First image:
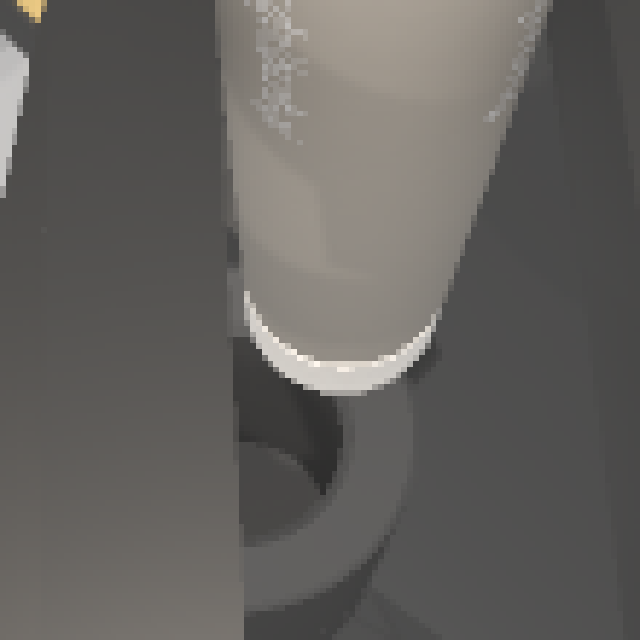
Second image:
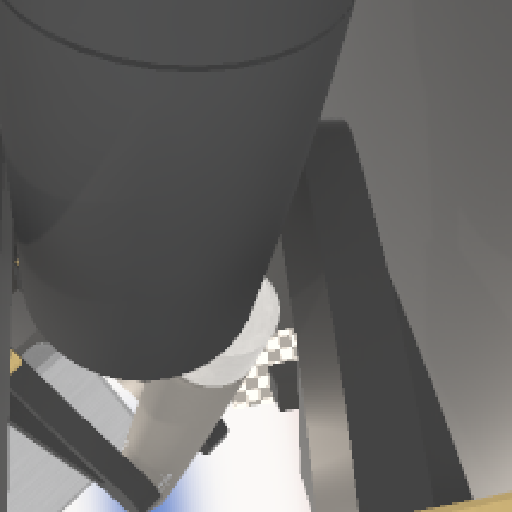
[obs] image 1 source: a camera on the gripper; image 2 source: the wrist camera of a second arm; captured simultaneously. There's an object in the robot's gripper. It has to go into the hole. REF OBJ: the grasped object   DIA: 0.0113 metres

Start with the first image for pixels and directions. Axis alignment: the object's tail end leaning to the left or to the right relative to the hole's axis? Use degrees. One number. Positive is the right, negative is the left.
-1

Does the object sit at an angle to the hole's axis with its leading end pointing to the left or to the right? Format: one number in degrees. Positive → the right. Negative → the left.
+1

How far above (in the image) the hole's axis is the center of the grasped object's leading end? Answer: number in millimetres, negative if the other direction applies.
+7

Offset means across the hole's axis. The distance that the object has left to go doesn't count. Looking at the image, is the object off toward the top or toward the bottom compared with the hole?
It's off toward the top of the image.

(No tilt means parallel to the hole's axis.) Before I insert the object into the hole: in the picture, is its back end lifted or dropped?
Dropped

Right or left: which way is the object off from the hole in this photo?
It's off to the right.

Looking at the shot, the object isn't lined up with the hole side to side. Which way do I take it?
Left
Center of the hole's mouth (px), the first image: (236, 434)
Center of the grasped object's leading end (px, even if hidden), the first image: (341, 304)
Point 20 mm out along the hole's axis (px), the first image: (230, 361)
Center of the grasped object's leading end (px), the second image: (228, 301)
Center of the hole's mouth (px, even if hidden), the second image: (139, 274)
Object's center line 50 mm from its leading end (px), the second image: (163, 440)
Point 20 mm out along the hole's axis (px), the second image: (129, 359)
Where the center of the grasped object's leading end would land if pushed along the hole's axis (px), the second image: (237, 274)
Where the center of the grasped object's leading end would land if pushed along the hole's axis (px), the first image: (338, 326)

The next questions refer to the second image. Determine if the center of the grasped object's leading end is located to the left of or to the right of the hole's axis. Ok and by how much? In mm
Right, 9 mm

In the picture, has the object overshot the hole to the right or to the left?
It has overshot to the right.
